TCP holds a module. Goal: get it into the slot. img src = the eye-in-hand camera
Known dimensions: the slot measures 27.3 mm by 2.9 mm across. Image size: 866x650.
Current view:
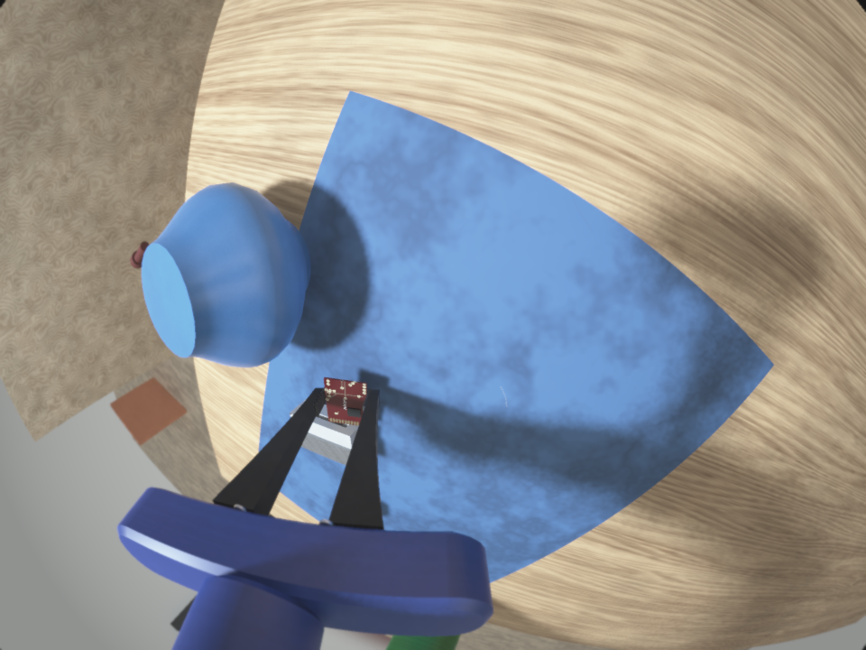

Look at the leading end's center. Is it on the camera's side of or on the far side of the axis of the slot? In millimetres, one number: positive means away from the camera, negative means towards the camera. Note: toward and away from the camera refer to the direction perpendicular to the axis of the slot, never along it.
-9.3
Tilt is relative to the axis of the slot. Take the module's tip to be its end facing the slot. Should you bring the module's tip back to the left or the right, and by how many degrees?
The right, 2°
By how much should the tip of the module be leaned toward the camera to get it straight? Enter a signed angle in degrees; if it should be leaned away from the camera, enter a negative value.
10°
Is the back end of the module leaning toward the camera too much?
Yes
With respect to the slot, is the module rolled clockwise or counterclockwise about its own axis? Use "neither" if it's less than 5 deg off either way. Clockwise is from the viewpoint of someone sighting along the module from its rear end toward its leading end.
counterclockwise
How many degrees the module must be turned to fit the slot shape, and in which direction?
20° clockwise
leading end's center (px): [347, 423]
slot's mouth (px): [330, 419]
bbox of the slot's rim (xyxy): [313, 412, 348, 427]
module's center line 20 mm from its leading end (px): [346, 402]
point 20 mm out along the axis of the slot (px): [326, 396]
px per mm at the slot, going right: 1.4
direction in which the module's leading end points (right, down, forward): [-0.13, 0.83, 0.54]
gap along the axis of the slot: 2.6 mm
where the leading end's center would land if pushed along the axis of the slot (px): [348, 426]
